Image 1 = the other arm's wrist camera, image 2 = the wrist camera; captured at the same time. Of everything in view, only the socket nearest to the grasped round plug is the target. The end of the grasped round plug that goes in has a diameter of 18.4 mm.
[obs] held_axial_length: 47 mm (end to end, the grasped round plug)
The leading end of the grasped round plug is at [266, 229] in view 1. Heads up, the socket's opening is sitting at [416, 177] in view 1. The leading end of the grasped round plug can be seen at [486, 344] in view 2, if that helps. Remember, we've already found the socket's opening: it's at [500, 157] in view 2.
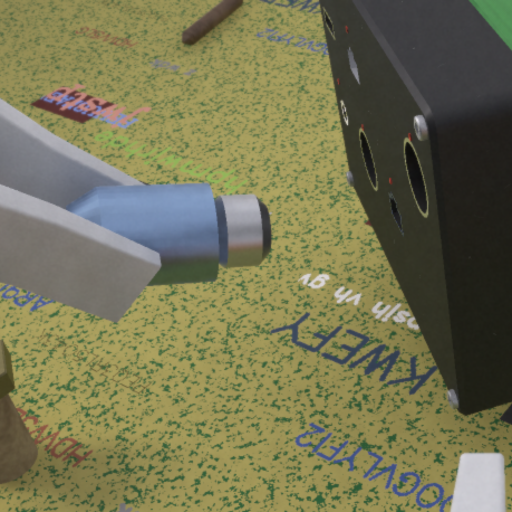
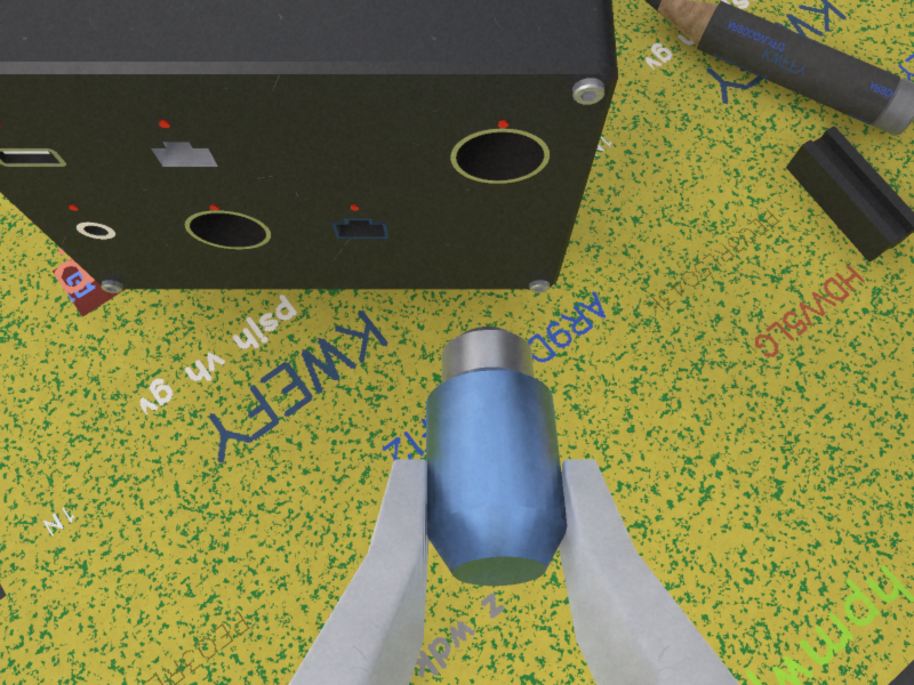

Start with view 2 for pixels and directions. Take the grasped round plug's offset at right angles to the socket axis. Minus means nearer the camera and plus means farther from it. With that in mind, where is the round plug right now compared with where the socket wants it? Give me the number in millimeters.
+6 mm
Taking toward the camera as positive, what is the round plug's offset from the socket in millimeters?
-6 mm
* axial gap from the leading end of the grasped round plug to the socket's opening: 40 mm
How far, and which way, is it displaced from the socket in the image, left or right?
4 mm left
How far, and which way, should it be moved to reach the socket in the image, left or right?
4 mm right
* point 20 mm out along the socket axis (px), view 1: [341, 196]
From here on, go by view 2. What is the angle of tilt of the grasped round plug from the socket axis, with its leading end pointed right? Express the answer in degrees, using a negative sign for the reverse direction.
-2.3
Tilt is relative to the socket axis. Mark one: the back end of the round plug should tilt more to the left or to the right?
left
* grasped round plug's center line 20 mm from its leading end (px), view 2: [491, 431]
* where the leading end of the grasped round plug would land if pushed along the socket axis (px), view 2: [483, 173]
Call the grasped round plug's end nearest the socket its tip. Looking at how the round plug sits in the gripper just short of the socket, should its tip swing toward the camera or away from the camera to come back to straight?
Its tip should swing 14.5° toward the camera.
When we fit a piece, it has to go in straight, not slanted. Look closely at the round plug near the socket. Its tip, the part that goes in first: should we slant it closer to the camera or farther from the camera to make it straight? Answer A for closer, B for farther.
A
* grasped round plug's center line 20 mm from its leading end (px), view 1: [186, 233]
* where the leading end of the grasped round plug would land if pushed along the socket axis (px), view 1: [415, 192]
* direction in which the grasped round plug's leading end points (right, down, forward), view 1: [0.92, -0.08, 0.39]
